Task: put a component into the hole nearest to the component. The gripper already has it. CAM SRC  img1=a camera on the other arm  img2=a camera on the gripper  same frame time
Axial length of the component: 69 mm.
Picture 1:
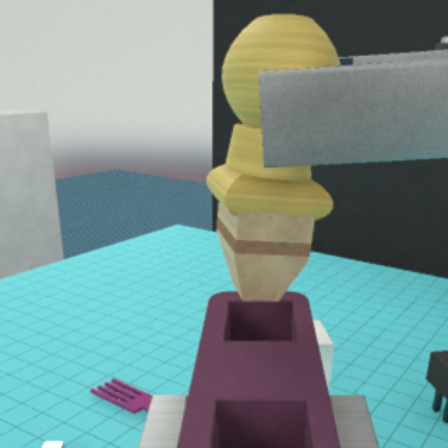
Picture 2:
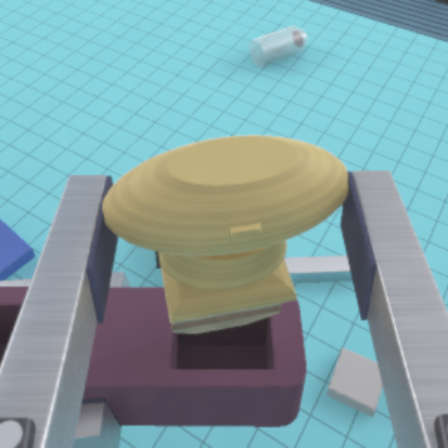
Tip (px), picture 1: (254, 292)
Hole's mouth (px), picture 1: (261, 319)
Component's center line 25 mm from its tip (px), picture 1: (263, 204)
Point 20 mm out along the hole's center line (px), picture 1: (261, 254)
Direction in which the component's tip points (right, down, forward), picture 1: [-0.10, 0.92, 0.37]
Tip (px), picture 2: (216, 312)
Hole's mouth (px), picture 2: (222, 335)
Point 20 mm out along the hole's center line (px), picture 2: (223, 296)
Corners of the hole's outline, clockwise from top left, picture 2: (175, 305), (269, 306), (274, 368), (171, 368)
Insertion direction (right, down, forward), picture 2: [0.00, 0.79, 0.61]
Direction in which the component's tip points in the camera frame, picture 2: [-0.05, 0.73, 0.68]
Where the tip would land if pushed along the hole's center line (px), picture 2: (216, 330)
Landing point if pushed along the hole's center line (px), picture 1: (254, 321)
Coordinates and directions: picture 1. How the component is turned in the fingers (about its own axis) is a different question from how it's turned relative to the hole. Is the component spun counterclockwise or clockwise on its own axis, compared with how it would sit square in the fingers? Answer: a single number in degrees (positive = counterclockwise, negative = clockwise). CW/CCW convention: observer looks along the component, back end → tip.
12
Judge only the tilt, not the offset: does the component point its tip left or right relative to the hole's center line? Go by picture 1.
Left
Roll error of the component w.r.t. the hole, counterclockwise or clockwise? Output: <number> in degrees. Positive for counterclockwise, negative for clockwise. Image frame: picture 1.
13
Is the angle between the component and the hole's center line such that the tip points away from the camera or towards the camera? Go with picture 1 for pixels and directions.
Towards
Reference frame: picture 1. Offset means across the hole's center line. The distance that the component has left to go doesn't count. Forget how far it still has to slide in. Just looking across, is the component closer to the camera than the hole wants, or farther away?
closer
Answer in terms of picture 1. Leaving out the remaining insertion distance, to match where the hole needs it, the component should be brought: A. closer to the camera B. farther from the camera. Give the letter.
B
